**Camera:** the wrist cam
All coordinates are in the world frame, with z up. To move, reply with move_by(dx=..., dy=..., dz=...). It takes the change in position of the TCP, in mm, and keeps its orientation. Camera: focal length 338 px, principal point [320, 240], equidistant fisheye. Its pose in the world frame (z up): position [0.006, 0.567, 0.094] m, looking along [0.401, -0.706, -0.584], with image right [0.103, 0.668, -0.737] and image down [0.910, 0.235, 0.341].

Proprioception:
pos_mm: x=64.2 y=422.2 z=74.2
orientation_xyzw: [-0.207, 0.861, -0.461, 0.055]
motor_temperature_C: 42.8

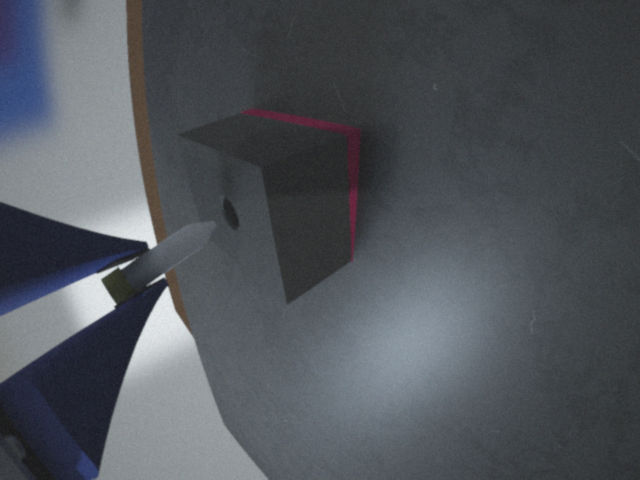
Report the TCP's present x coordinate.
64.2
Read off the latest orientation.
[-0.207, 0.861, -0.461, 0.055]
